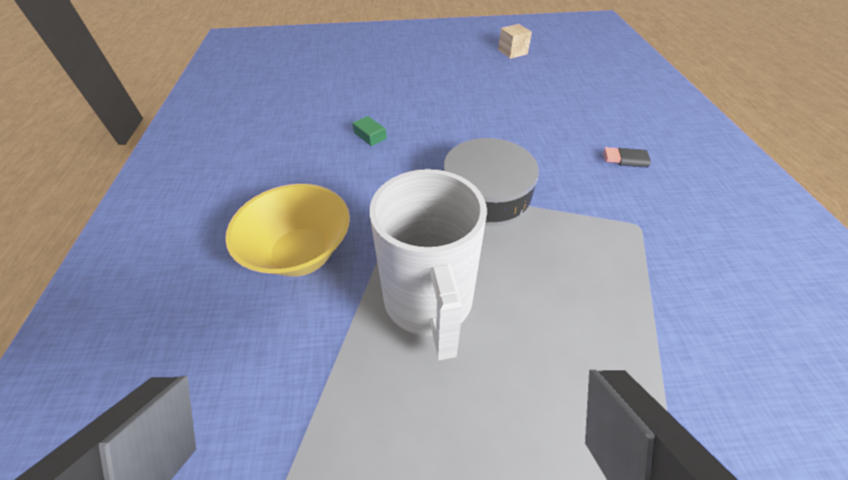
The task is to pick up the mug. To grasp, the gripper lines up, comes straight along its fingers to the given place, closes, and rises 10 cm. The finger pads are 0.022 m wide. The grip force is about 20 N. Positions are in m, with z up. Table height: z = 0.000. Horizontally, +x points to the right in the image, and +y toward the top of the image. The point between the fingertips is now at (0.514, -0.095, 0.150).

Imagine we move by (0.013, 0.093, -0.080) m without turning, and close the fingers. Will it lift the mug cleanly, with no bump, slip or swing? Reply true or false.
true
